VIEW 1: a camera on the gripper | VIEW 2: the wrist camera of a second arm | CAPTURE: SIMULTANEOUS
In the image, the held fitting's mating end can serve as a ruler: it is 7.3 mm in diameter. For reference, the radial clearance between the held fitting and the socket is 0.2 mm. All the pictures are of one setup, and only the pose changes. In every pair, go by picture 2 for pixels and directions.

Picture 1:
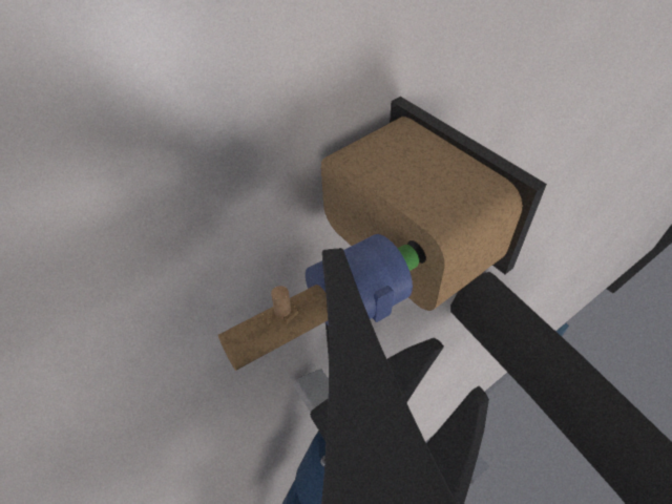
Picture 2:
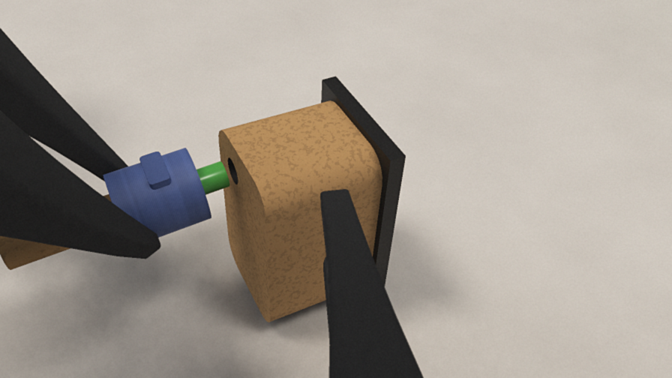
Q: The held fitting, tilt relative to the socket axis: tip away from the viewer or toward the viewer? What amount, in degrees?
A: toward, 5°

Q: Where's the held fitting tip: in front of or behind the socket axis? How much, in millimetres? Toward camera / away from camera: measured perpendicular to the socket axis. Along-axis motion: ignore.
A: 0 mm

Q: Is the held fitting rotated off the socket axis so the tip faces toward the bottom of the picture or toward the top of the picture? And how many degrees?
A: up, 3°

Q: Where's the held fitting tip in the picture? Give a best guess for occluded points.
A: (225, 173)

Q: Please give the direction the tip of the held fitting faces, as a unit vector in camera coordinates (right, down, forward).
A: [0.90, -0.34, 0.27]

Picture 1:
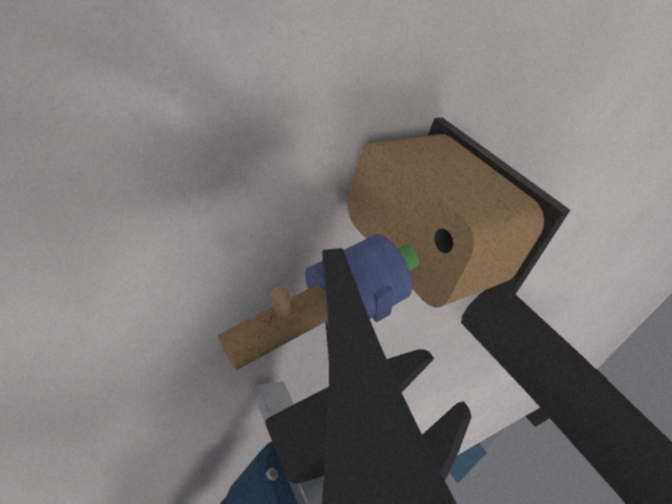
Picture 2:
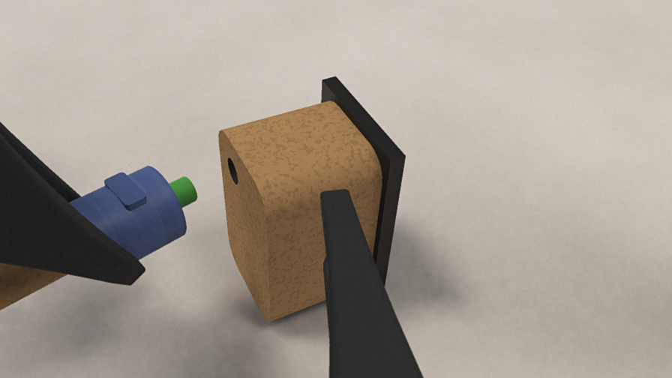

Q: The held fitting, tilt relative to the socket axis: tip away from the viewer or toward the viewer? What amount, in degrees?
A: away, 12°

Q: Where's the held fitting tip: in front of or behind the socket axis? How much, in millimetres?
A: in front, 2 mm

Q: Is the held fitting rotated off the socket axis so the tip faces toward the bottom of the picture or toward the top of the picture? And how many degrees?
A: up, 10°

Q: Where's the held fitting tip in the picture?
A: (189, 188)

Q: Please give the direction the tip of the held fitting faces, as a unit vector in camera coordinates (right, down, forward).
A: [0.74, -0.43, 0.52]
